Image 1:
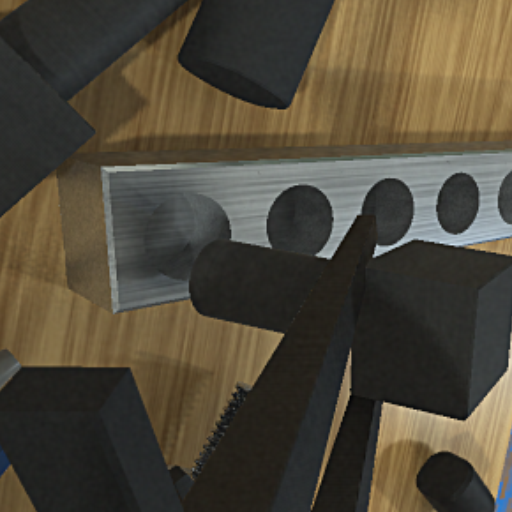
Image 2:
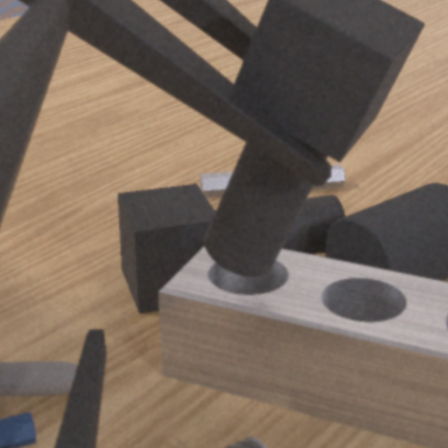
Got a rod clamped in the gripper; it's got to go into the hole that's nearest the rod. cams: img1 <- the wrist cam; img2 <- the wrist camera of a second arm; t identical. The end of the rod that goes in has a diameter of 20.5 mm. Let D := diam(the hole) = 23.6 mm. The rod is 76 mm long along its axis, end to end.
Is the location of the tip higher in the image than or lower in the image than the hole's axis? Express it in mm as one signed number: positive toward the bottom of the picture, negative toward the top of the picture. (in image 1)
7.3

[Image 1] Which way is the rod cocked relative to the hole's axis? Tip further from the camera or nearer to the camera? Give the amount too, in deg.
nearer, 21°

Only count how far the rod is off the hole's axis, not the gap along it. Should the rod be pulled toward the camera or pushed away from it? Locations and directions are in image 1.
pulled

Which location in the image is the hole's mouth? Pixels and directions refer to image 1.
(189, 237)

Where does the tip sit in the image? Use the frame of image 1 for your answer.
(217, 278)

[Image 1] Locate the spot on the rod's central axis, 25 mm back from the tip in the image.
(301, 295)

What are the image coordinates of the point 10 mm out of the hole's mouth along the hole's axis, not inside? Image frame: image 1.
(209, 244)

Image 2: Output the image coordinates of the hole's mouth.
(248, 274)

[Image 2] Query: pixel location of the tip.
(239, 250)

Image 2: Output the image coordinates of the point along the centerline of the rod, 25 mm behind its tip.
(271, 180)

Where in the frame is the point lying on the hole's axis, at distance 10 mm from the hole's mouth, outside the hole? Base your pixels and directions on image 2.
(248, 243)

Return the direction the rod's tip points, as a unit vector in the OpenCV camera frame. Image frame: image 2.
[-0.35, 0.77, 0.53]

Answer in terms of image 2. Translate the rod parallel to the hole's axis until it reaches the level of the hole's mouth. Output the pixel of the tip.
(238, 288)

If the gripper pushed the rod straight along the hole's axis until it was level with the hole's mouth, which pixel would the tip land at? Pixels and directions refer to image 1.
(193, 268)

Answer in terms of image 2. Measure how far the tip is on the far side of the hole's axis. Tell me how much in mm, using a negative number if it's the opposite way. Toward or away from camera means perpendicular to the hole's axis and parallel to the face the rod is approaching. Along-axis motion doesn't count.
-8.3

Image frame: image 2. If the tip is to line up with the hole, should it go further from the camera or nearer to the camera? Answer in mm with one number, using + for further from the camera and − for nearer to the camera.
8.3

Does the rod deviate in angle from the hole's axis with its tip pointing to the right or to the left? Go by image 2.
left

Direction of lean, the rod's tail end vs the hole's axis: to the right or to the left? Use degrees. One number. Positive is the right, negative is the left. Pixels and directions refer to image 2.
20
